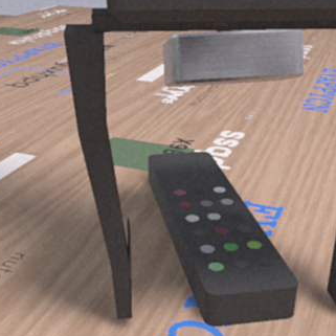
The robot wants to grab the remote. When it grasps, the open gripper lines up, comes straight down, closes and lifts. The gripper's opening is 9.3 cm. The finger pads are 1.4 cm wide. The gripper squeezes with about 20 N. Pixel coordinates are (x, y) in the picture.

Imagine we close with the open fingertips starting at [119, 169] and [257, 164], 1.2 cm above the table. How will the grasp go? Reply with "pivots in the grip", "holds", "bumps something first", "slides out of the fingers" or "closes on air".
holds
